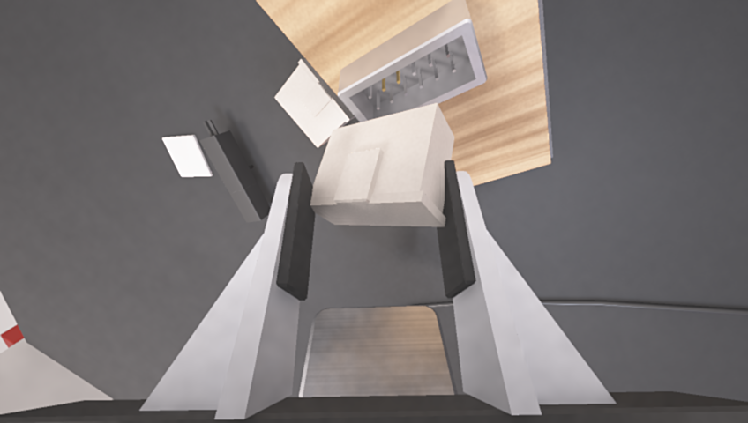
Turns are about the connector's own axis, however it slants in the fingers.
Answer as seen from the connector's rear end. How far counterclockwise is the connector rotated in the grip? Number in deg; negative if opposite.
33

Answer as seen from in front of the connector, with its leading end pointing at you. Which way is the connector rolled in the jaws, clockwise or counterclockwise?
Clockwise

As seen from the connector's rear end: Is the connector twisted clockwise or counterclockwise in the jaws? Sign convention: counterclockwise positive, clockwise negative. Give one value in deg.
33

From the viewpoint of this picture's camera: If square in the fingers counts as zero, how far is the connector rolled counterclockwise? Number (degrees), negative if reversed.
33
